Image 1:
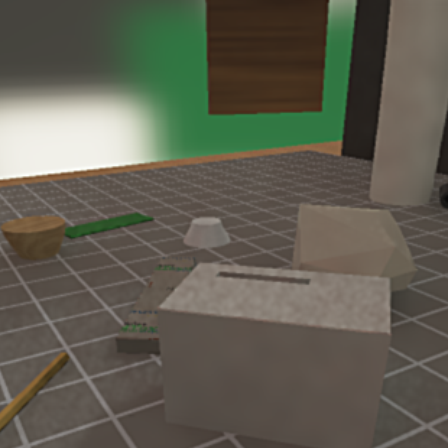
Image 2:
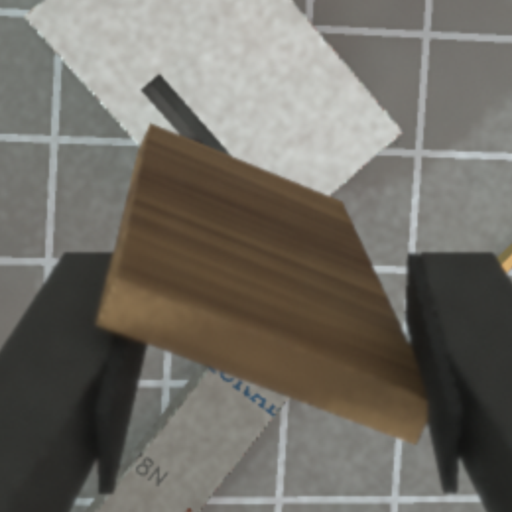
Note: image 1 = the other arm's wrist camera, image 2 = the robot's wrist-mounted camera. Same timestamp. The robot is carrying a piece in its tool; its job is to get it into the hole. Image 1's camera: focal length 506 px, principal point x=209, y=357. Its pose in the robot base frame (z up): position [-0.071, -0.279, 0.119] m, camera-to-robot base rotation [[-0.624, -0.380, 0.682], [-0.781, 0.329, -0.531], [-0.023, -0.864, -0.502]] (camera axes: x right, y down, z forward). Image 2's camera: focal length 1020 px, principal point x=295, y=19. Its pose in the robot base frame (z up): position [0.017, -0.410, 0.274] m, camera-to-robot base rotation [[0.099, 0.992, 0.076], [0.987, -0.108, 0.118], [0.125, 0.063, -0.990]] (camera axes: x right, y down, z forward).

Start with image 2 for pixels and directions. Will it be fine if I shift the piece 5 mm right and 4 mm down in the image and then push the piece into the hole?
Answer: Not yet. That move goes the wrong way. Tilt the piece's rear end 3° up in the image, pivoting on its leading end. Roll it 26° clockwise, as seen from its rear end. Shift the piece 5 mm left and 4 mm down in the image. Then slide it straight in.

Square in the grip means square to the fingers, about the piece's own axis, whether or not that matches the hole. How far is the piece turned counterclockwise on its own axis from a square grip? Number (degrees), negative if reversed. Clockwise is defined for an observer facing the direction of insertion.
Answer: -24

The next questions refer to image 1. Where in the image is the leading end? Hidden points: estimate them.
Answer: x=265, y=113

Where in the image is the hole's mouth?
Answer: x=262, y=277

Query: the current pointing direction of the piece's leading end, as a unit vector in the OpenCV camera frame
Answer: [0.03, 0.89, 0.45]

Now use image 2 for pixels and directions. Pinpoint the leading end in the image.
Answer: x=241, y=176

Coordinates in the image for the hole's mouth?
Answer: x=202, y=141

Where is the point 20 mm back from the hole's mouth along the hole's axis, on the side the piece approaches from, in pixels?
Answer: x=205, y=159

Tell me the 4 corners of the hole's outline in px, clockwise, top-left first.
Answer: x=140, y=89, x=159, y=73, x=263, y=191, x=244, y=208

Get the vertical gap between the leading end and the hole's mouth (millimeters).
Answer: 57 mm

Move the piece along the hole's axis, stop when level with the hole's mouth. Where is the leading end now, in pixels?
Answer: x=222, y=121

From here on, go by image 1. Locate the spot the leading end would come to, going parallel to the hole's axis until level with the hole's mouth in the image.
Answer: x=260, y=283

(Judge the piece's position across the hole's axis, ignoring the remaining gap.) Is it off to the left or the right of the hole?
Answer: left

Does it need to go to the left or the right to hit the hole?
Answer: right

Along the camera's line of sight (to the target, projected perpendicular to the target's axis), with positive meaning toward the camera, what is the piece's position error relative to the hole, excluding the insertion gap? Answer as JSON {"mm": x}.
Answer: {"mm": 6}

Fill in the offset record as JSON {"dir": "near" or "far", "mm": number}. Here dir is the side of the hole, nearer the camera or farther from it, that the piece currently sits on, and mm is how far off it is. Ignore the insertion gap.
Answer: {"dir": "near", "mm": 6}
